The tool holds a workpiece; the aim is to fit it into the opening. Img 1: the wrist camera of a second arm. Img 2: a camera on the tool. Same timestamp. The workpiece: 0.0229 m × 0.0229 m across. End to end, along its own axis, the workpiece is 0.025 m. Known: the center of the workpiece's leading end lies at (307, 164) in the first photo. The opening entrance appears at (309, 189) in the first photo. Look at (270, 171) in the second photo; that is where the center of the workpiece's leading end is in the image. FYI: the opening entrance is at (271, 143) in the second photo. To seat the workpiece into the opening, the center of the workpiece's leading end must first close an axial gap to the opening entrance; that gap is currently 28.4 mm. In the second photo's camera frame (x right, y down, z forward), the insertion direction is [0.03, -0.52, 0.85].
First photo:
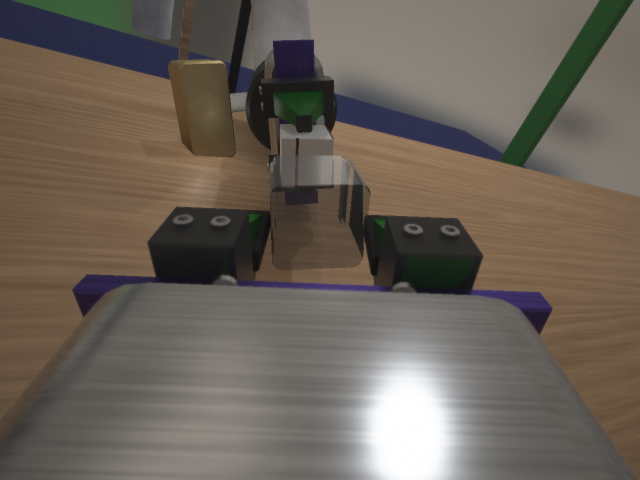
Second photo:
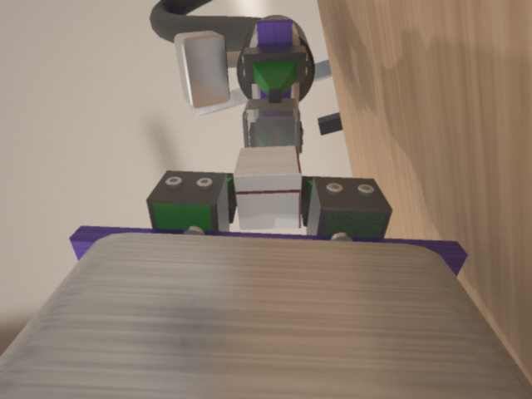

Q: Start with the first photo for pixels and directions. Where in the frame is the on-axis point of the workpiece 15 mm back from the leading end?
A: (304, 153)
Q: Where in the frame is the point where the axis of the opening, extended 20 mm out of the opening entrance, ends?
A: (304, 171)
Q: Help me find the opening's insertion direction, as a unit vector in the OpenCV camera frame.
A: [0.13, 0.52, -0.85]
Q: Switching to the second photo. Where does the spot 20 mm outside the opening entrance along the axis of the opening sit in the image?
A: (270, 159)
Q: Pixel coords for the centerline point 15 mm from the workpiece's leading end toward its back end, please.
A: (269, 189)
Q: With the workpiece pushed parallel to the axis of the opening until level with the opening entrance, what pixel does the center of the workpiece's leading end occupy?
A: (271, 147)
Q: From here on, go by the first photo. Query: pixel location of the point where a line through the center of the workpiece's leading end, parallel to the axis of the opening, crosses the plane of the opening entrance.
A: (314, 189)
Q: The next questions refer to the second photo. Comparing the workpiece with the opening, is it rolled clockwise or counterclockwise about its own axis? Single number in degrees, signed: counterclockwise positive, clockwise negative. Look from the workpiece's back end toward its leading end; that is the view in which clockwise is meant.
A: 1
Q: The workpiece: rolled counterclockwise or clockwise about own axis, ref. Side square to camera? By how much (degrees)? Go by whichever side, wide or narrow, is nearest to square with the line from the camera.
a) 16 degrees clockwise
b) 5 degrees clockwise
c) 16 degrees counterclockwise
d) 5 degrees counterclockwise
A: d
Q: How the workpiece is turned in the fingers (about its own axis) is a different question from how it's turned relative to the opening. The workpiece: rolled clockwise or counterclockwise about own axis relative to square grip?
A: Counterclockwise
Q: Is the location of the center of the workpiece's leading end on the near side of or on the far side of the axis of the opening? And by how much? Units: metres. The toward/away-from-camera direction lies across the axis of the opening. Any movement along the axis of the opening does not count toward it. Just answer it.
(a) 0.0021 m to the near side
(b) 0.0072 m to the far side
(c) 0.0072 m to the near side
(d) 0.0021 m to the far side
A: d
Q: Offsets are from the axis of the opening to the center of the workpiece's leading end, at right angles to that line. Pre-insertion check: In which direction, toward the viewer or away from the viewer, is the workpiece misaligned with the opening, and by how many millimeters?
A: Away from the viewer, 2.1 mm
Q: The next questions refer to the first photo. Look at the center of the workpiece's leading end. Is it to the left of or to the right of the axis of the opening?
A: Right
